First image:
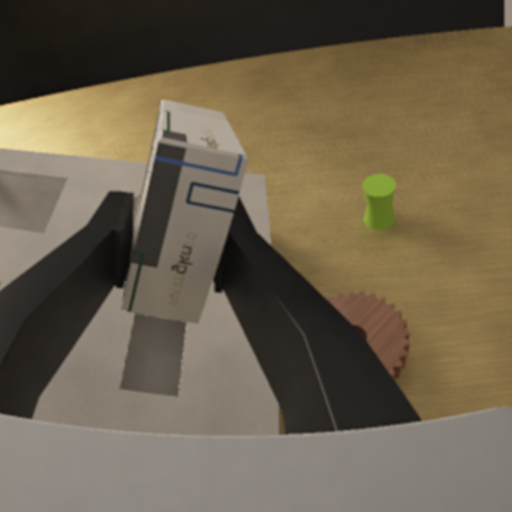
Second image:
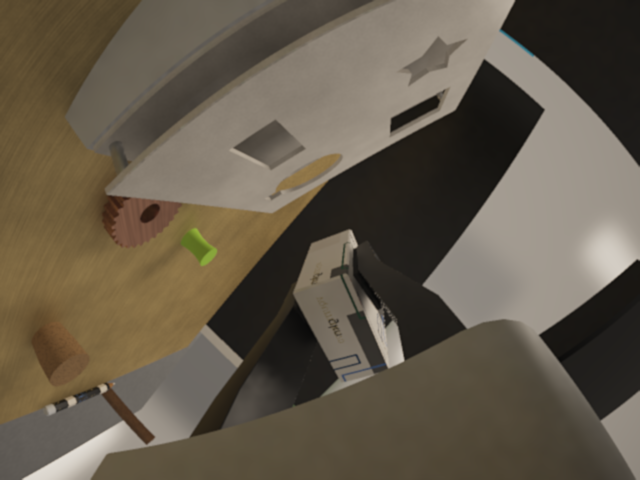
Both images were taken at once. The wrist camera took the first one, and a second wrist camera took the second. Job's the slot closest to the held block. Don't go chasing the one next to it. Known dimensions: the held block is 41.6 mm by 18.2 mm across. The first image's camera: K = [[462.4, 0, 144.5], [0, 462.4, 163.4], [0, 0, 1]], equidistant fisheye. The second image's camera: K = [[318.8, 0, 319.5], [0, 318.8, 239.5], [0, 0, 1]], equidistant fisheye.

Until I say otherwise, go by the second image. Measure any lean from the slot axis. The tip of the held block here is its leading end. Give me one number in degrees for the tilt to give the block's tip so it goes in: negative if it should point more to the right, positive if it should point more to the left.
+4°
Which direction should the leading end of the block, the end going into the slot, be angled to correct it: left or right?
left
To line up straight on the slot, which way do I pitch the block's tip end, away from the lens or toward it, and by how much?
Away from the lens, 20°
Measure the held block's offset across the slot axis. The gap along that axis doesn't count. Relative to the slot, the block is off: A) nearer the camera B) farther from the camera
A
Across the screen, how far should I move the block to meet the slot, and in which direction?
1.6 mm to the right
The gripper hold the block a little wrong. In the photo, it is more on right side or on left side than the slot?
Left side
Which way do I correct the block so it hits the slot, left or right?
right
